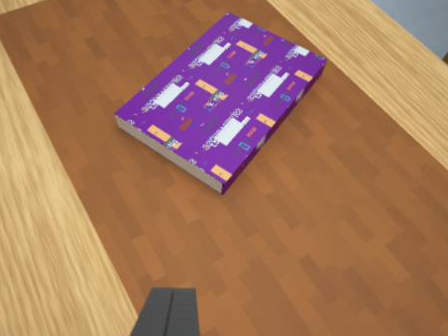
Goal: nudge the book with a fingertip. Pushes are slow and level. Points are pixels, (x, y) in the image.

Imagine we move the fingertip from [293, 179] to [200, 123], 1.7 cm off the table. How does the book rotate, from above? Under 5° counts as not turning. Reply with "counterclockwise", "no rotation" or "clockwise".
clockwise
